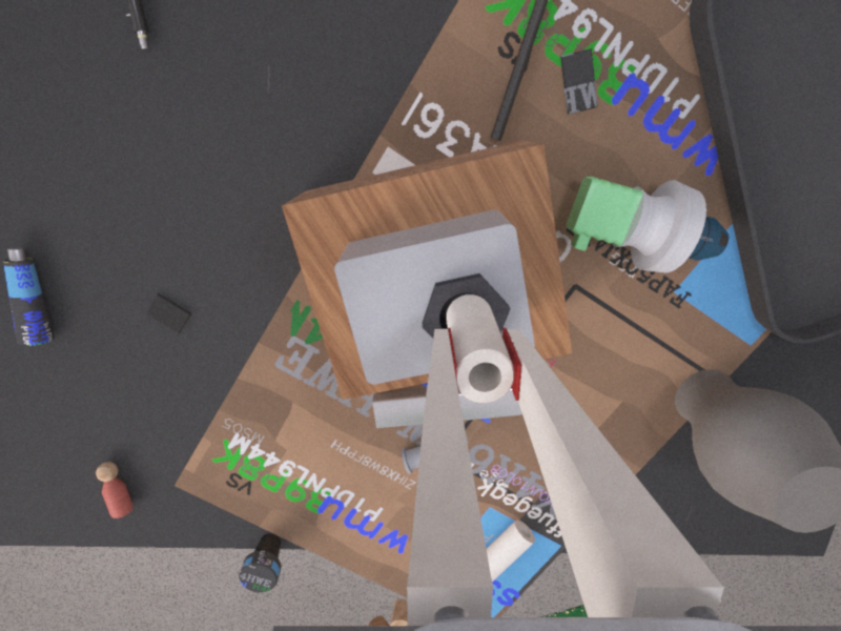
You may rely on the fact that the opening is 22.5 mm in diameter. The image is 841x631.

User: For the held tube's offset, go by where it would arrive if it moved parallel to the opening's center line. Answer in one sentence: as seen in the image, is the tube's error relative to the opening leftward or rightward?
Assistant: Its error is rightward.
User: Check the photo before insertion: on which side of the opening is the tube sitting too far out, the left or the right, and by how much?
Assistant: The right, 1.5 mm
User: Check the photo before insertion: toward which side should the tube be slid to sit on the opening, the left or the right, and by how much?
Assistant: The left, 1.5 mm
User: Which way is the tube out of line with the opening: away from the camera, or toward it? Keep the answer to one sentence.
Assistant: It is out of line toward the camera.
